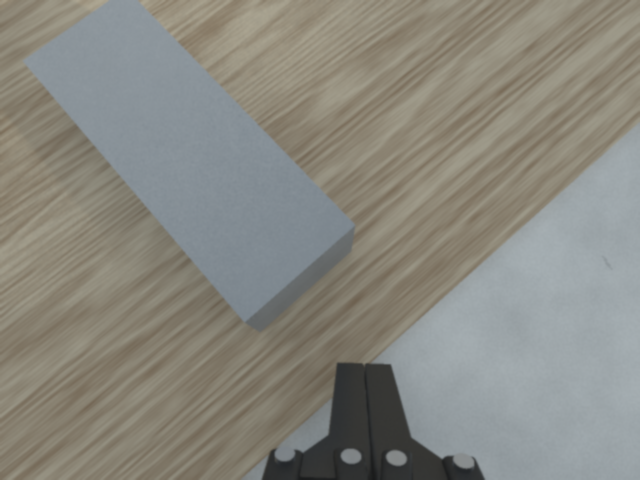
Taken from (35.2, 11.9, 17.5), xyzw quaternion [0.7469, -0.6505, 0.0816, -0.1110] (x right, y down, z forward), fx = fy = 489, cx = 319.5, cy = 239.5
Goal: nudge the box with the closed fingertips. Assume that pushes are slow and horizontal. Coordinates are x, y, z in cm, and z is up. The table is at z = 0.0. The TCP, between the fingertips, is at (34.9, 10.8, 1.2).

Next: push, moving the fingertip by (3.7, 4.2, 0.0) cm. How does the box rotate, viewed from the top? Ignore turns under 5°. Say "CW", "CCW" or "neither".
neither
